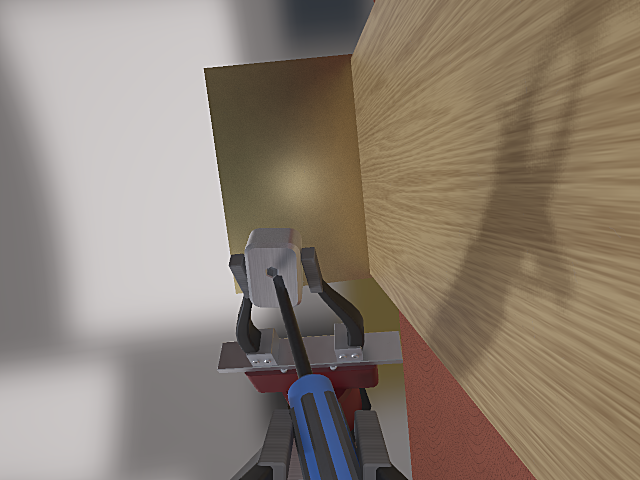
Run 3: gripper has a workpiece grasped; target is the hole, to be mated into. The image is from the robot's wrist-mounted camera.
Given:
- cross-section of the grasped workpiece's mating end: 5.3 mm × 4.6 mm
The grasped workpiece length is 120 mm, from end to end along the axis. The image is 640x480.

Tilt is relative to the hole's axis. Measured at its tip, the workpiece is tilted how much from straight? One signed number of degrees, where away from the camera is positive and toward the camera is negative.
+4°
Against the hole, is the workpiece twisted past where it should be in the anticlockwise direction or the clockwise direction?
anticlockwise
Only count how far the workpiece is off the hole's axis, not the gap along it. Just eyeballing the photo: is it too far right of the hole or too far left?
It's too far right.
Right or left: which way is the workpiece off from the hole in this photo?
It's off to the right.
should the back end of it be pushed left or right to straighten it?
left
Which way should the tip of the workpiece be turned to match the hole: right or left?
Right
